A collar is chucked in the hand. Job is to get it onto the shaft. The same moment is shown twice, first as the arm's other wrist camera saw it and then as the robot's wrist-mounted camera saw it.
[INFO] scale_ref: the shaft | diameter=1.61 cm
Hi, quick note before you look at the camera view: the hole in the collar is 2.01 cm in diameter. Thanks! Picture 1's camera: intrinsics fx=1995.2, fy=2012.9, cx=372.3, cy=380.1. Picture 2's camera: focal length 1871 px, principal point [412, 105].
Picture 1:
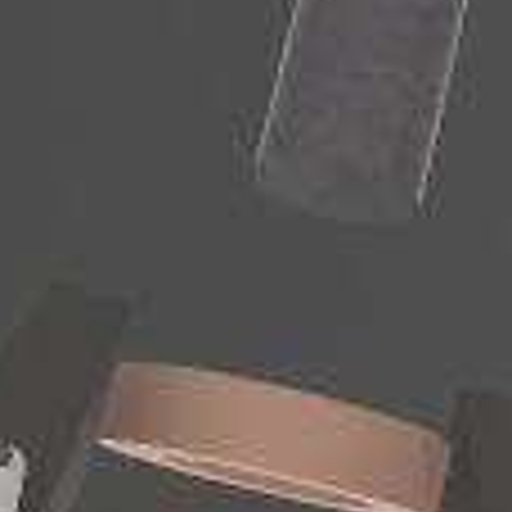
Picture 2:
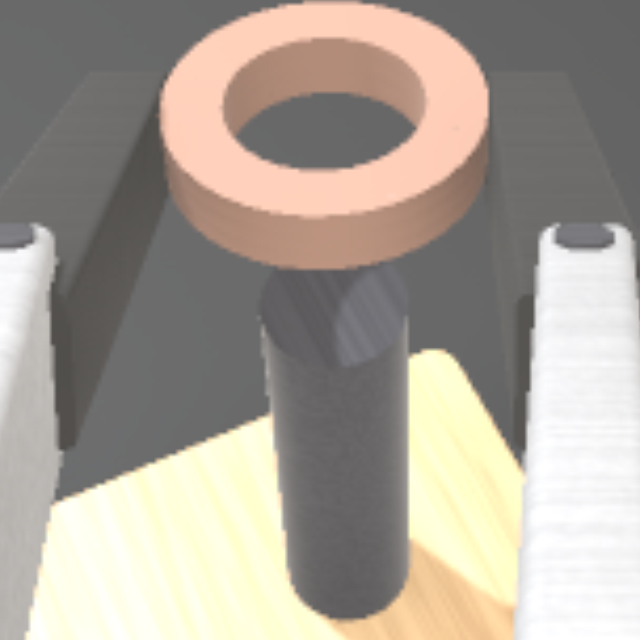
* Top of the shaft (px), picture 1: [336, 190]
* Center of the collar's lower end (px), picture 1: [284, 406]
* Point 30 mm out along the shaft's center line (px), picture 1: [263, 495]
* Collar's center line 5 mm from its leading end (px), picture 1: [272, 458]
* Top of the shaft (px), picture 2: [334, 304]
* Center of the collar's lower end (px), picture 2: [327, 156]
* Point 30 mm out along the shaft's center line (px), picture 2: [324, 123]
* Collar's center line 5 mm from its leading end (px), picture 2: [325, 119]
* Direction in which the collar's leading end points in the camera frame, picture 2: [0.01, 0.76, 0.65]
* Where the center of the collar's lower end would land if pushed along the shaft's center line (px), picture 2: [333, 276]
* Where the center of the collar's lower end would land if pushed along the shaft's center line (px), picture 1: [333, 204]

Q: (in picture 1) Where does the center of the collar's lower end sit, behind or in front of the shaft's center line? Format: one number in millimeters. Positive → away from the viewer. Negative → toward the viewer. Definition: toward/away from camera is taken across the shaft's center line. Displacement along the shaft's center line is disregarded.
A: 3.7

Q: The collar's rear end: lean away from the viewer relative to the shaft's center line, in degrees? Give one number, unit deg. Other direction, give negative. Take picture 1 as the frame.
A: 9

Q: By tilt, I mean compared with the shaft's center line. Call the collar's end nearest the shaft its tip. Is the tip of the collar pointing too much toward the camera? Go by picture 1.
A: Yes
